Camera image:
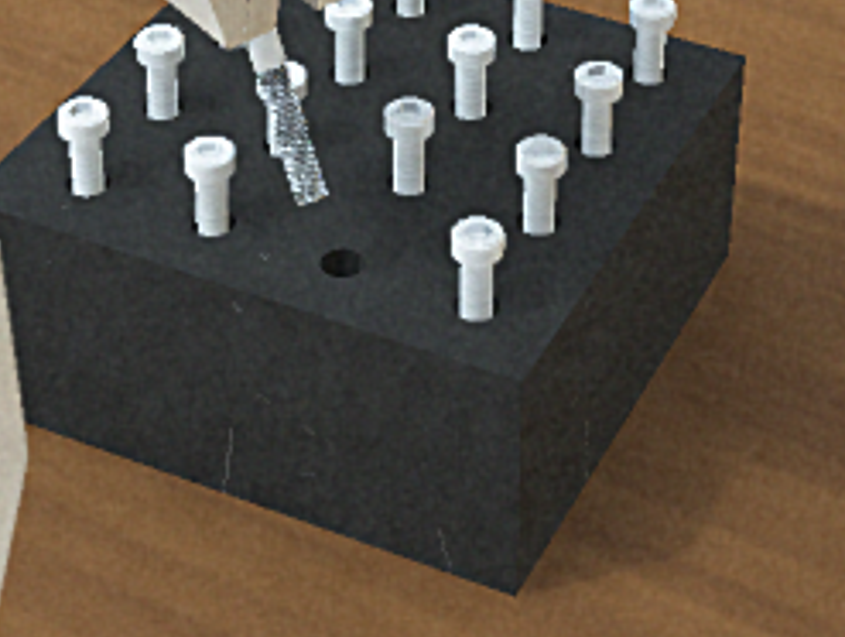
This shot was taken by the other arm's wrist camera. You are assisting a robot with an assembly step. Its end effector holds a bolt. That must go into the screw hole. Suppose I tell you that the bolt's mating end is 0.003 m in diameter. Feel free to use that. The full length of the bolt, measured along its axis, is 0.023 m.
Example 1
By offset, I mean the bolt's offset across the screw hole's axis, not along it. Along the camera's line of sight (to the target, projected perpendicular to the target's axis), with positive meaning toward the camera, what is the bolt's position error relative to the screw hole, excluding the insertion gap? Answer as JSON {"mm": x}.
{"mm": 2.0}

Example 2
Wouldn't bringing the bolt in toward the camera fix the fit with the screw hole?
No

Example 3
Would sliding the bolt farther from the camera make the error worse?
No

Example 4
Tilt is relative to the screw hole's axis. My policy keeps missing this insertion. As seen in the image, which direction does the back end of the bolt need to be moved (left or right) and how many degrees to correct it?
Right, 16 degrees

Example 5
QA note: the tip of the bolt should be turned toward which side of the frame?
Left

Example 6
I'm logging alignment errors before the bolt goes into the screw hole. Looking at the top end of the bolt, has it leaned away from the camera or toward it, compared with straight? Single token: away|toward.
away

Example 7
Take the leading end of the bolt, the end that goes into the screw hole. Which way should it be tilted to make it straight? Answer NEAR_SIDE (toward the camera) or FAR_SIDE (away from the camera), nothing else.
FAR_SIDE

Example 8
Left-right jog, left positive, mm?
-2.6 mm
